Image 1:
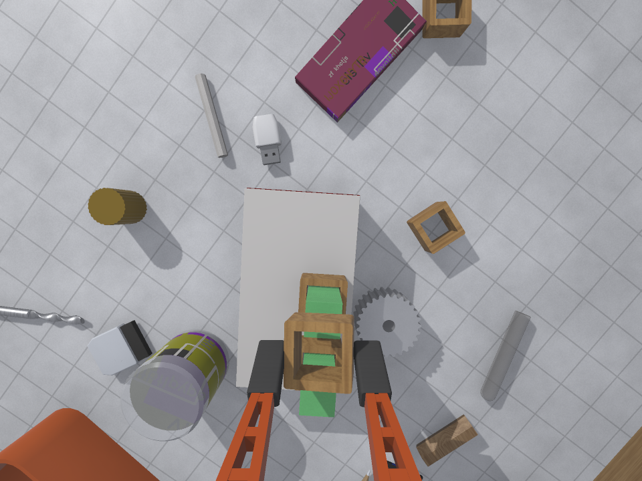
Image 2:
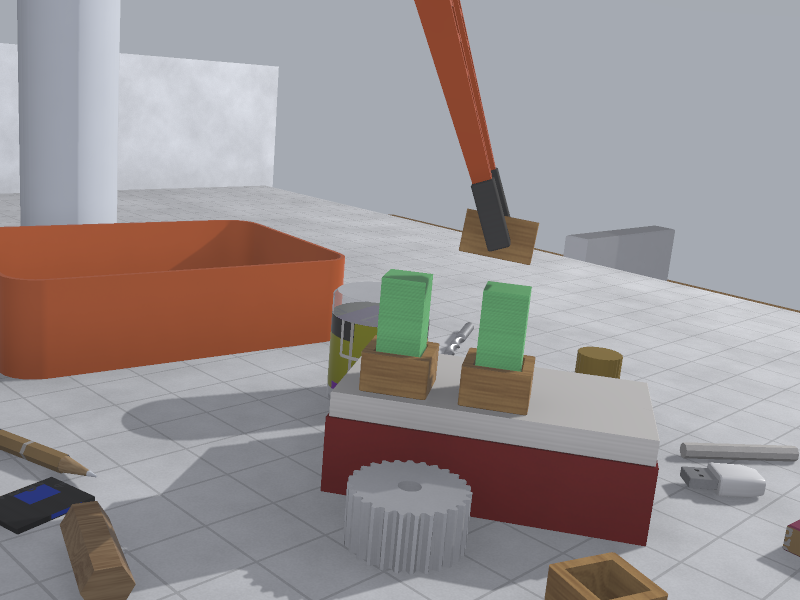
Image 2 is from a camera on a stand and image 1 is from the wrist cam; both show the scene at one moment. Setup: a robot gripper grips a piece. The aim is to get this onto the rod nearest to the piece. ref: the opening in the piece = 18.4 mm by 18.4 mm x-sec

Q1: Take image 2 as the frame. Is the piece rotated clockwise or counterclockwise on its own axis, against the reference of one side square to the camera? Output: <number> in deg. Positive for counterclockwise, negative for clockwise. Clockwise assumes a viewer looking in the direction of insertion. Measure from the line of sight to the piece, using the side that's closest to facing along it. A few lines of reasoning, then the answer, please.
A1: Across its leading end, its midline runs from [460, 249] to [529, 263]
Square to the camera, that would run from [460, 249] to [529, 263]
So it's rolled about 0°
Final answer: 0

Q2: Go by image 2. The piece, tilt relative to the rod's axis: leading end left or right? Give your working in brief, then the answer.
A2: Leading end at [494, 256]
10 mm back along its center line: [500, 230]
If it were straight, that would be at [497, 230]
The difference has a component of 2.6 px right
At about 2.73 px/mm, that's 2.6 / 2.73 = 1.0 mm
Its tail end leans asin(1.0 / 10) = 6° that way, so its leading end points left
Final answer: Left

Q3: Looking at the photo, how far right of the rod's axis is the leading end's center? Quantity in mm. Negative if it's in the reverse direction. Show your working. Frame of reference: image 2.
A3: Leading end at [494, 256], rod at [508, 288]
Gap along the axis ≈ 11.3 mm
Pushed straight on, it lands at [491, 286]
Its miss has a component of 17.0 px left
Scale that way ≈ 2.7 px/mm
Offset = 17.0 / 2.7 = 6.3 mm
Final answer: -6.3

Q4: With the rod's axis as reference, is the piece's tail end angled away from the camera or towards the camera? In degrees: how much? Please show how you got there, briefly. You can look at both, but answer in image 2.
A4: If it were straight, the piece would be seen about 79° from end-on
It's seen about 88° from end-on
Its tail end leans 88 - 79 = 9° away from the camera, so its leading end points towards the camera
Final answer: Away, 9°

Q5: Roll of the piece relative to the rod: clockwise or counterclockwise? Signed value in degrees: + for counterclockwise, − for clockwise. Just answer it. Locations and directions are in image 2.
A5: 3
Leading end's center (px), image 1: [323, 343]
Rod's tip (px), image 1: [323, 320]
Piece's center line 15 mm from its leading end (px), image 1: [317, 356]
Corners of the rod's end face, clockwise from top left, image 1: [305, 301], [342, 303], [340, 339], [303, 337]
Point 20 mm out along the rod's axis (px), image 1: [323, 337]
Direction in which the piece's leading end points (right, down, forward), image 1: [0.14, 0.01, 0.99]
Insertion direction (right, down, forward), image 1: [0.00, -0.09, 1.00]
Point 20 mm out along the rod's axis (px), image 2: [514, 235]
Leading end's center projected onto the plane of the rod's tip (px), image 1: [322, 333]

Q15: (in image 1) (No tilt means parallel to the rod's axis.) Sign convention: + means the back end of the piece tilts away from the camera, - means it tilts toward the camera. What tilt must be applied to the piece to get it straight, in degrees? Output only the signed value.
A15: +6

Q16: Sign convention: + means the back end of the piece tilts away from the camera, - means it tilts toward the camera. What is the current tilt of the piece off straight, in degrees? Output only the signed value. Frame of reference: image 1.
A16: -6
